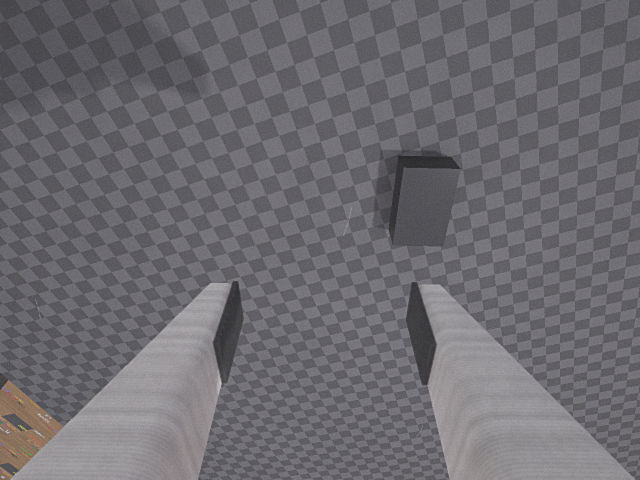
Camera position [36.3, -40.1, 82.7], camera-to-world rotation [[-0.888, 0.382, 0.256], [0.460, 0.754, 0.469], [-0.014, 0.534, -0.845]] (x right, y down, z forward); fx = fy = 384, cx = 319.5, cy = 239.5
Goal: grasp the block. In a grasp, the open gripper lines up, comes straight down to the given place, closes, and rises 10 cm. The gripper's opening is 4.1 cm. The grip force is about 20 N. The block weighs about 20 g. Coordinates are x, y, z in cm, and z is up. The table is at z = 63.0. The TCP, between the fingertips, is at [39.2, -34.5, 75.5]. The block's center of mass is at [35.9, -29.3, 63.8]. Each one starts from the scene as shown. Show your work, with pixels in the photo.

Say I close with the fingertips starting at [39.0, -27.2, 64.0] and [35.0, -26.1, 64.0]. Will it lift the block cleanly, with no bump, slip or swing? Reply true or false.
Open fingertips: [384, 252] and [455, 240]
Their height above the table: 1.0 cm
Way in: clear.
The fingers overlap it by 0.7 cm from their tips.
They only catch its edge, so the first finger pushes it aside.
Answer: false

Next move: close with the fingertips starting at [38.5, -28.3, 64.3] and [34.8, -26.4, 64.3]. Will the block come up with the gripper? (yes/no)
Open fingertips: [386, 238] and [459, 238]
Their height above the table: 1.3 cm
Way in: clear.
The fingers overlap it by 0.4 cm from their tips.
Width at the pads: 2.7 cm
Once gripped, the pads press on it head-on.
Weight: about 20 g
Center of mass: [421, 202], 2.0 cm horizontally from the middle of where it's gripped
The pads can hold that.
Answer: yes
